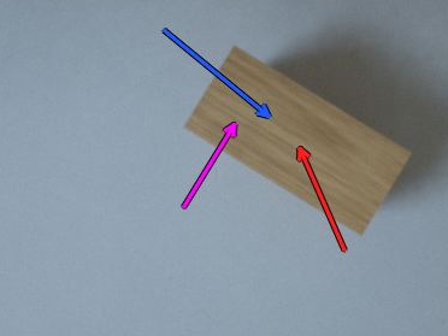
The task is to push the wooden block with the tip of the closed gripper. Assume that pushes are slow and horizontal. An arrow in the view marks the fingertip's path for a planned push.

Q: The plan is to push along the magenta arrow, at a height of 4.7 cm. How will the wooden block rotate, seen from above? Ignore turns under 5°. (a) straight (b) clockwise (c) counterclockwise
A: b
